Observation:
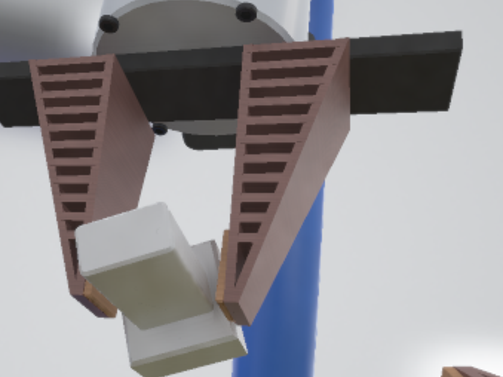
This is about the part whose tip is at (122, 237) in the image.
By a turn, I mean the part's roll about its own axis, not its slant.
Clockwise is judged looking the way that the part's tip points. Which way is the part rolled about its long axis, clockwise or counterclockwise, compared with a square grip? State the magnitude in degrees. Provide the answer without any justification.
clockwise, 19 degrees
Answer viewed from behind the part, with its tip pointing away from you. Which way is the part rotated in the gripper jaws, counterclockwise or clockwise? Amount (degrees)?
clockwise, 19 degrees
